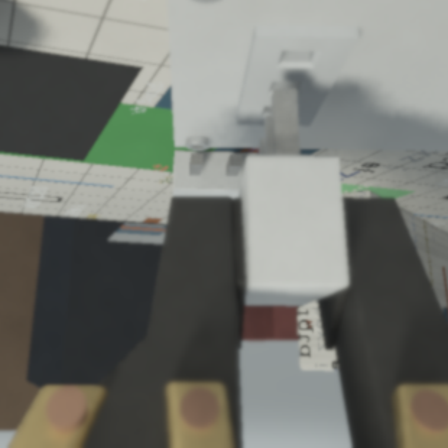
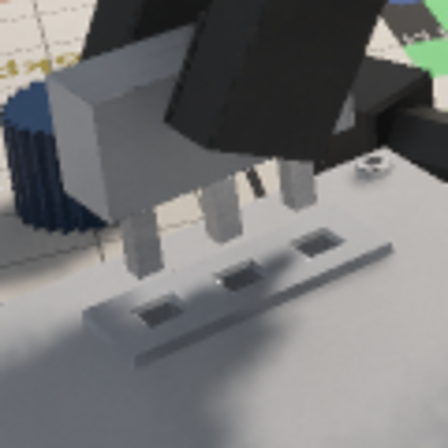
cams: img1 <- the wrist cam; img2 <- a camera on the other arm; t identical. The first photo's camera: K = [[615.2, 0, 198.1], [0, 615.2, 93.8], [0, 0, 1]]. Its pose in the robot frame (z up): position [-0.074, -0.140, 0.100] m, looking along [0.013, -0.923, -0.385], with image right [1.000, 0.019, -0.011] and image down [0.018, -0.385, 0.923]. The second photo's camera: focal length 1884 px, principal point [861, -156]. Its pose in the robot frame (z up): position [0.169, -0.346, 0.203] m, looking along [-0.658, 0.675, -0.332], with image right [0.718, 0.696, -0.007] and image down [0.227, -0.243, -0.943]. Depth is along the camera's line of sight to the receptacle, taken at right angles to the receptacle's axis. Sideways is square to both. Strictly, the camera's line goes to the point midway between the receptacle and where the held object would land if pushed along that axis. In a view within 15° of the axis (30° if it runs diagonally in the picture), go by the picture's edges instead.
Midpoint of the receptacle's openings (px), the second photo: [241, 275]
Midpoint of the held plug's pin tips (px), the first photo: [275, 119]
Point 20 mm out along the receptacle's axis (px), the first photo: [292, 197]
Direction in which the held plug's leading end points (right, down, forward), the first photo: [0.01, -0.92, 0.38]
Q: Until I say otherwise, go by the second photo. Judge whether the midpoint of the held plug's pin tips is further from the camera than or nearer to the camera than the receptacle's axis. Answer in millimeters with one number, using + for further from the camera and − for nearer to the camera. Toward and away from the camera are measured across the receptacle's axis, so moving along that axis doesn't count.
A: 1.8
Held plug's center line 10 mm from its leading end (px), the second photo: [216, 172]
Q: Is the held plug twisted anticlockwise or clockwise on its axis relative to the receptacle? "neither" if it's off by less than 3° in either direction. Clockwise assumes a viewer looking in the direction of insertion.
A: neither
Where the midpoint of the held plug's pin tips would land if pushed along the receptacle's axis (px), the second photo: [229, 270]
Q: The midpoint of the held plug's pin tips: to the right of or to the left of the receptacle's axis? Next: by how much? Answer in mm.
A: Left, 1.4 mm
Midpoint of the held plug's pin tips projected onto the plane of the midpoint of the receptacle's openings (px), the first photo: [274, 89]
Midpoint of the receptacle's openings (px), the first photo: [287, 88]
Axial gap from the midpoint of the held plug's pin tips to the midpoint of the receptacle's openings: 5.8 mm
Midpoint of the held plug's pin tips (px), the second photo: [225, 235]
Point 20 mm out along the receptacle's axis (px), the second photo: [224, 150]
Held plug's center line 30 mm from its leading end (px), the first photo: [282, 296]
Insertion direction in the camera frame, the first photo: [0.01, -0.92, 0.38]
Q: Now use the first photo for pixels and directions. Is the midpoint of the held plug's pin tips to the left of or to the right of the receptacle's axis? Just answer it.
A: Left
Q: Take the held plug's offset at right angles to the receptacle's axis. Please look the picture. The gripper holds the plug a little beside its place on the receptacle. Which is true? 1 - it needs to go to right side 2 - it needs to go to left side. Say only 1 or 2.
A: 1
